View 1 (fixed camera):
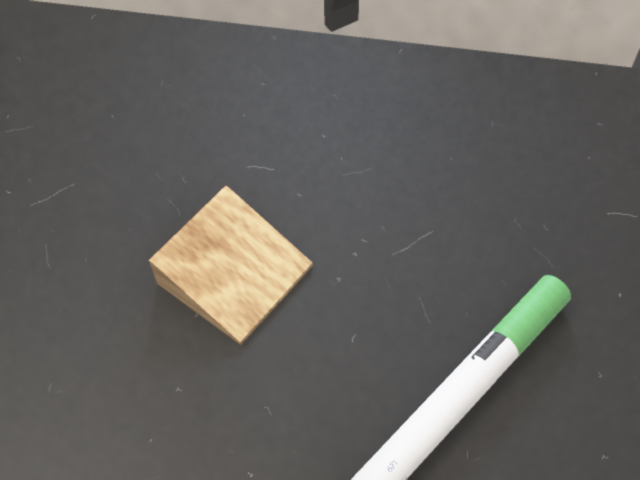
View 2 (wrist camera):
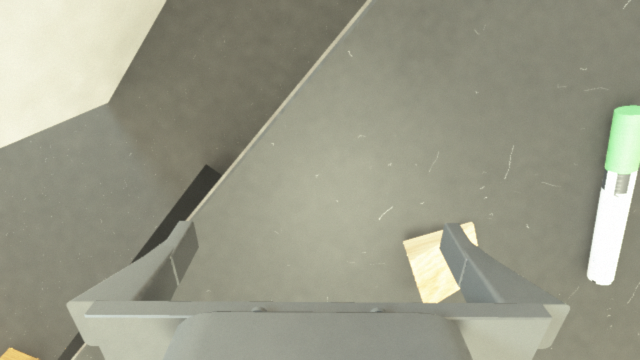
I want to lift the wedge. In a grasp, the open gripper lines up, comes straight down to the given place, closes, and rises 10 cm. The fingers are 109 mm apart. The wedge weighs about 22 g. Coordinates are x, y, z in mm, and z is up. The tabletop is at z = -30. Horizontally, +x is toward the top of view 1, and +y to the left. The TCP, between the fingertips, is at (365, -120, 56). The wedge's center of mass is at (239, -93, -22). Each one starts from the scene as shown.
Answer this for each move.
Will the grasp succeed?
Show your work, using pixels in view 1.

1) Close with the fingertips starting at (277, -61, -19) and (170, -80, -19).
Open fingertips: (162, 190) and (182, 391)
Their height above the table: 11 mm
Way in: clear.
The fingers overlap it by 11 mm from their tips.
They meet a corner or a slope.
That's too steep for friction to hold.
Answer: No.

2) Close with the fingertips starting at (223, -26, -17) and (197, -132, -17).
Open fingertips: (76, 282) and (302, 332)
Their height above the table: 13 mm
Way in: clear.
The fingers overlap it by 1 mm from their tips.
They meet a corner or a slope.
That's too steep for friction to hold.
Answer: No.
